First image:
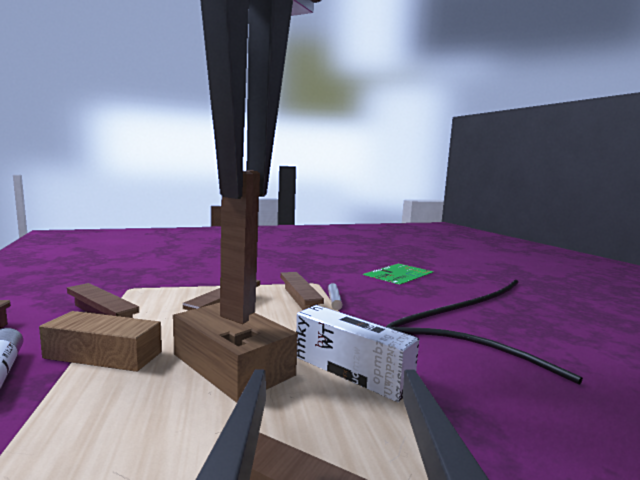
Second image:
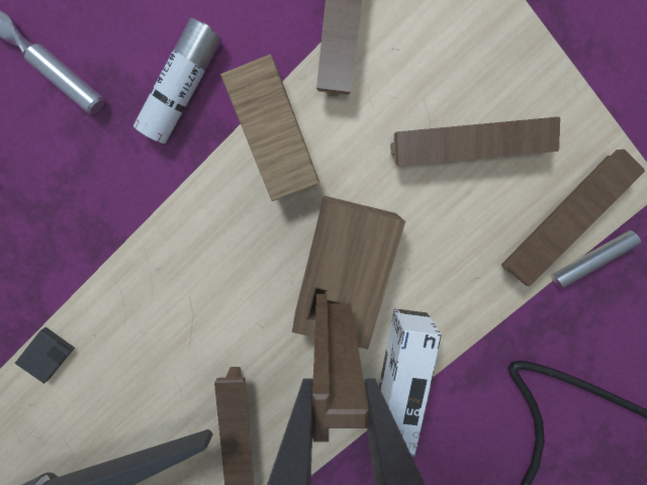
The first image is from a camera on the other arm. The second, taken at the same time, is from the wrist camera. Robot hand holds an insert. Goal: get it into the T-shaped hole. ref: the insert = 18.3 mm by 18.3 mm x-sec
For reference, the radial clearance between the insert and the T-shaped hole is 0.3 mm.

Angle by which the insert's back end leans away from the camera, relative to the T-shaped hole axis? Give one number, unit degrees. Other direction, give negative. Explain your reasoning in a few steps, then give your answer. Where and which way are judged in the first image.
If it were straight, the insert would be seen about 68° from end-on
It's seen about 67° from end-on
Its back end leans 68 - 67 = 1° closer to the camera, so its tip points farther from the camera
So: -1
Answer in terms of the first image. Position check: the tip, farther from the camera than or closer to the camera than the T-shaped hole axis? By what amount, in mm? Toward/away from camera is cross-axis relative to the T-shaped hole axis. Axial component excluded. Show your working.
The first image: tip at x=241, y=316, T-shaped hole at x=242, y=335
The second image: tip at x=333, y=309, T-shaped hole at x=328, y=308
Let g be the gap along the axis, d the offset away from the first image's camera, and s the offset to the right in the first image
s ≈ -0.9 mm
In the first image it looks 11.4 mm out along the axis: 0.91 g + 0.42 d = 11.4
In the second image it looks 2.9 mm across the axis (right is positive): 0.78 d + 0.62 s = 2.9
Solving: g = 10.5 mm, d = 4.4 mm
So: Farther, 4.4 mm
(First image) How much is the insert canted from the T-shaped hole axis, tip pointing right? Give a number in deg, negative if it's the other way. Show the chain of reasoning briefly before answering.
Tip at x=241, y=316
50 mm back along its center line: x=243, y=237
If it were straight, that would be at x=241, y=237
The difference has a component of 1.5 px right
At about 1.72 px/mm, that's 1.5 / 1.72 = 0.9 mm
Its back end leans asin(0.9 / 50) = 1° that way, so its tip points left
So: -1
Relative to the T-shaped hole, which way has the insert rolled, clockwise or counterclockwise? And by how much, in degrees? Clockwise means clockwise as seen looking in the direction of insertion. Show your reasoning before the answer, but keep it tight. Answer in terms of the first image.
Across its tip, its midline runs from x=231, y=313 to x=251, y=320
Matched to the T-shaped hole, that would run from x=233, y=312 to x=248, y=320
So it's rolled about 14° counterclockwise
So: Counterclockwise, 14 degrees
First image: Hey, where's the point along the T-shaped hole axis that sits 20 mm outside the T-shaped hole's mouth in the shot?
x=242, y=304
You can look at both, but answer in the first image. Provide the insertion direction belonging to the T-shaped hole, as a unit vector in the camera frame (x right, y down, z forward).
[-0.04, 0.98, 0.19]
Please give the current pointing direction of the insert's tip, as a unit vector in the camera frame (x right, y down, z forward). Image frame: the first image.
[-0.07, 0.98, 0.21]
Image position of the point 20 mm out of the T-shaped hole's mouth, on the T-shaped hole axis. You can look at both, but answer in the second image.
x=328, y=323
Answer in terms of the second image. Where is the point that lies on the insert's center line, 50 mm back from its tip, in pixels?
x=336, y=358
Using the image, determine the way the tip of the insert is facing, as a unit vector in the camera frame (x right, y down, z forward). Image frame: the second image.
[0.00, -0.25, 0.97]
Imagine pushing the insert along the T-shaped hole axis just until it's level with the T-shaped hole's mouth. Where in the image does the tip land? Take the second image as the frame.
x=333, y=302
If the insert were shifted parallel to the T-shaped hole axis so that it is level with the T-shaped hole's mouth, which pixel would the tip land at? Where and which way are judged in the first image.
x=241, y=332
